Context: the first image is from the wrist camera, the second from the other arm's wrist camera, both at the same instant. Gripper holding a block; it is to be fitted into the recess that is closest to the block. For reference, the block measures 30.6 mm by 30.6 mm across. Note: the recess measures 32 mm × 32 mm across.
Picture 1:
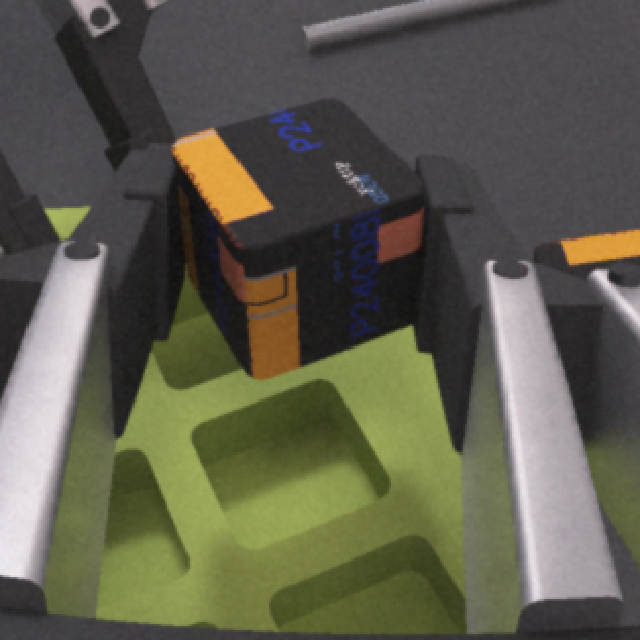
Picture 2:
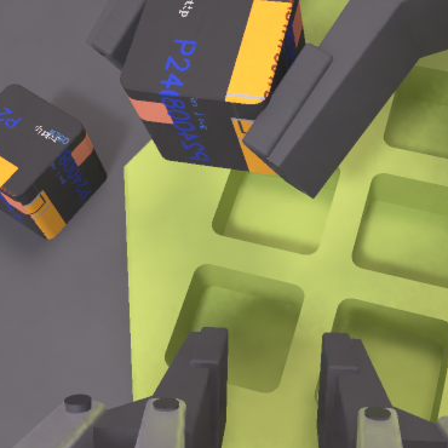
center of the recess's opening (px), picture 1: (288, 460)
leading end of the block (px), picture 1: (299, 296)
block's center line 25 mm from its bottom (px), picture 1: (294, 176)
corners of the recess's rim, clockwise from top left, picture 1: (185, 428), (328, 374), (398, 491), (243, 555)
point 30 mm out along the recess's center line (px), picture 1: (274, 369)
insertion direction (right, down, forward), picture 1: [0.06, 0.79, 0.62]
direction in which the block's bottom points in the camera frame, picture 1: [0.02, 0.85, 0.53]
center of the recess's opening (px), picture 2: (276, 197)
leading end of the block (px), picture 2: (235, 111)
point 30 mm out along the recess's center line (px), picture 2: (271, 135)
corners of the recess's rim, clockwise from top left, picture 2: (240, 142), (343, 164), (316, 257), (208, 232)
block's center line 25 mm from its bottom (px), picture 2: (211, 38)
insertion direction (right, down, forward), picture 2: [0.03, 0.38, 0.93]
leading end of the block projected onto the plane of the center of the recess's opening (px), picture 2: (249, 203)
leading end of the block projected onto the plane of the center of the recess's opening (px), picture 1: (313, 433)

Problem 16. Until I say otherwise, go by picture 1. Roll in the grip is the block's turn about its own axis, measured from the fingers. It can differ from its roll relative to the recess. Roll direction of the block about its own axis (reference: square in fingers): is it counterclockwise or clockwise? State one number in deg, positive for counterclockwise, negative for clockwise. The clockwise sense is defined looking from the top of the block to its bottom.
27

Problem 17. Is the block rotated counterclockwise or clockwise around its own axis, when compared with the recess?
counterclockwise

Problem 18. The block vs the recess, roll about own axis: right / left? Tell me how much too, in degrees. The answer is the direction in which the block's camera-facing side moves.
right, 2°

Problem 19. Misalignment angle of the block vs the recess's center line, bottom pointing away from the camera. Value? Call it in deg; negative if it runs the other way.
-6

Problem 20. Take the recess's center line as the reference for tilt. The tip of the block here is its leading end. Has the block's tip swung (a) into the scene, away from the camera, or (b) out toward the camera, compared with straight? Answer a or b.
b

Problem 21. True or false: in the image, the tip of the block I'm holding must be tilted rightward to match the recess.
True

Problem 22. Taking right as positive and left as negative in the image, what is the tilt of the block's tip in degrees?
-3°

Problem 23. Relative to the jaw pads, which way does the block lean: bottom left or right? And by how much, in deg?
right, 4°

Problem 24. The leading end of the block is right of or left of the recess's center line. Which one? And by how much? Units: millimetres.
right, 5.7 mm

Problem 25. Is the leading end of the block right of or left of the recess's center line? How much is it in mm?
right, 5.7 mm

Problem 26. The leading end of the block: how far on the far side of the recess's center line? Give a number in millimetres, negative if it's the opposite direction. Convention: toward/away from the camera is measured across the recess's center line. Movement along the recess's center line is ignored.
5.7

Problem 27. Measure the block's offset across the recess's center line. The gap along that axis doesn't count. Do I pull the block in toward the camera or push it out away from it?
Pull it in toward the camera, 5.7 mm.

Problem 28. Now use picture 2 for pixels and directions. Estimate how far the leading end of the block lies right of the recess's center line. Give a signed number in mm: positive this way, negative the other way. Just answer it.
-8.0
